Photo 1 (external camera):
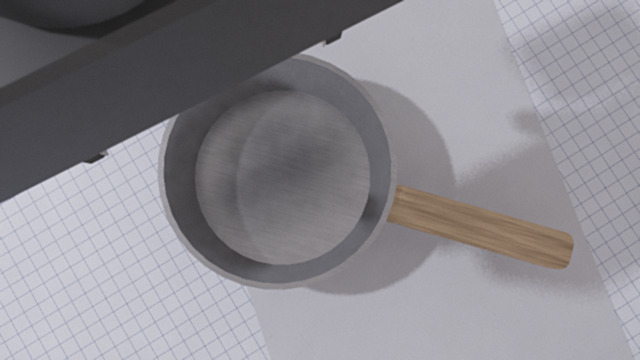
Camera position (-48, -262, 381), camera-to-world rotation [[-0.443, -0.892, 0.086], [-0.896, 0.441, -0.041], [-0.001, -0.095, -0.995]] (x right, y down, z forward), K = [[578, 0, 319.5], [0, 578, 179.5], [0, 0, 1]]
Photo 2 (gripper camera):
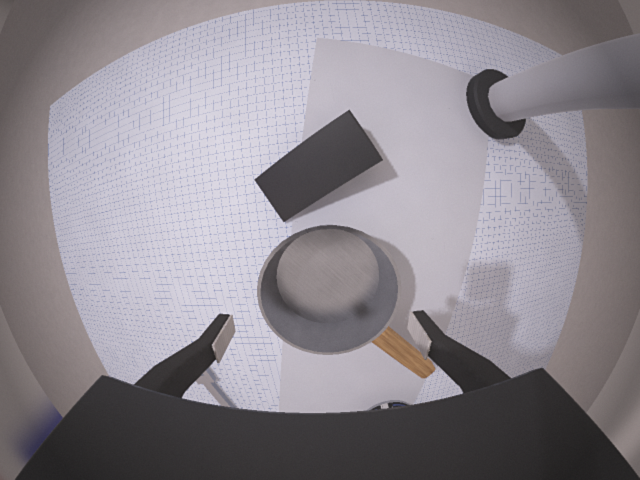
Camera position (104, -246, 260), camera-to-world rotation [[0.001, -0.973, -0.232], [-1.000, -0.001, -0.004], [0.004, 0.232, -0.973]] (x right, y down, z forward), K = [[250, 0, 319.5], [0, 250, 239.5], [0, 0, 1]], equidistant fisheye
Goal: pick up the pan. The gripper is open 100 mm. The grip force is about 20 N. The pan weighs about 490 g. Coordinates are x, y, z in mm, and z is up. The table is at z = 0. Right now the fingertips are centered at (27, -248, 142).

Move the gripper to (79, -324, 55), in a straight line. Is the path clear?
Yes.

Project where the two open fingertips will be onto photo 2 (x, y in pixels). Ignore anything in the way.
(351, 212) and (457, 213)
